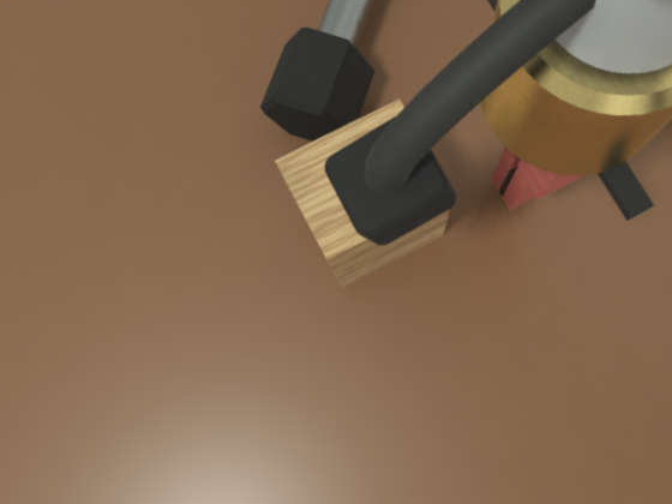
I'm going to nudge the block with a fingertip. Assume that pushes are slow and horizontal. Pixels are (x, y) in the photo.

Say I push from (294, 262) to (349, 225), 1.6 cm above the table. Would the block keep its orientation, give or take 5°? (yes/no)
yes
